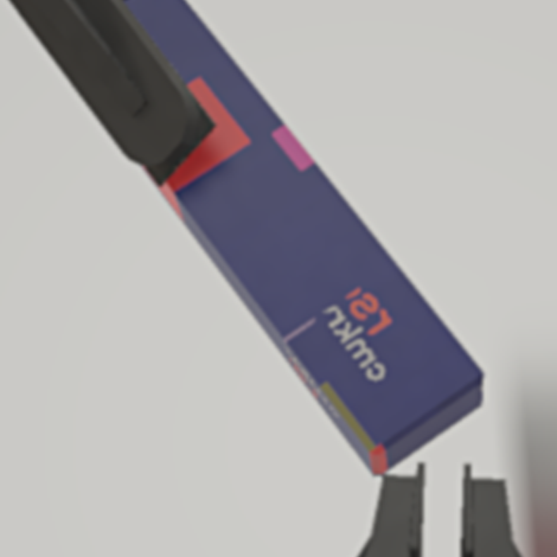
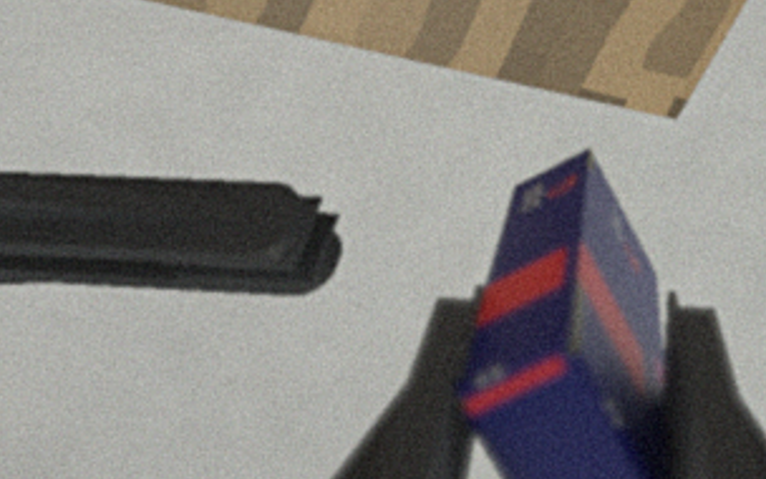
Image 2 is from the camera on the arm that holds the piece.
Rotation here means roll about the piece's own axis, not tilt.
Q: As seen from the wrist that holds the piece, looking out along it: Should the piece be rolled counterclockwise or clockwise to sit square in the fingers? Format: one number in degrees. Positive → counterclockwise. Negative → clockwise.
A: -30
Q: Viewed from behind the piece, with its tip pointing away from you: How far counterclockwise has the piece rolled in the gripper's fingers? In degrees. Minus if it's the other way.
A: +30
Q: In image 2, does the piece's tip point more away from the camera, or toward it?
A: away
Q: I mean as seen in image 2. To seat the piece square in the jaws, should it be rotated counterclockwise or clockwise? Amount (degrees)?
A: clockwise, 30 degrees
